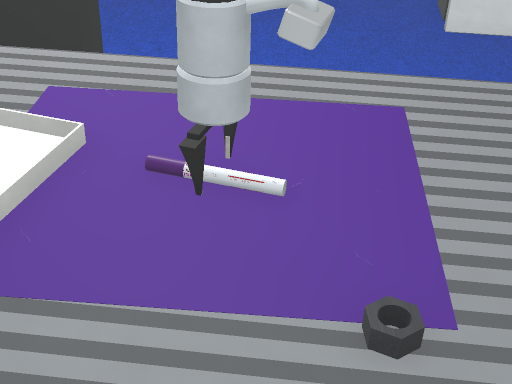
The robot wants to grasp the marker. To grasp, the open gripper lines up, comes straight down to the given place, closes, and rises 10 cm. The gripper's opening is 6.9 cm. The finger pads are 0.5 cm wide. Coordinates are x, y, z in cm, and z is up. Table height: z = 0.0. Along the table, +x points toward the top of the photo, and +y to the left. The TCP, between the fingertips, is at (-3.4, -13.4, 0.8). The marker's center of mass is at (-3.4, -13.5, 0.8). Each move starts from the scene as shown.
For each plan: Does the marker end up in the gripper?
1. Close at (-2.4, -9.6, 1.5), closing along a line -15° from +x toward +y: No
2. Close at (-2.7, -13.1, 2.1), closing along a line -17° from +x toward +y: No
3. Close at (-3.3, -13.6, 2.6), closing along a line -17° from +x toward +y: No
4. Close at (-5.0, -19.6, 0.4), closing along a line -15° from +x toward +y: Yes
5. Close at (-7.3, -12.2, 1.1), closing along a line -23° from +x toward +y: No
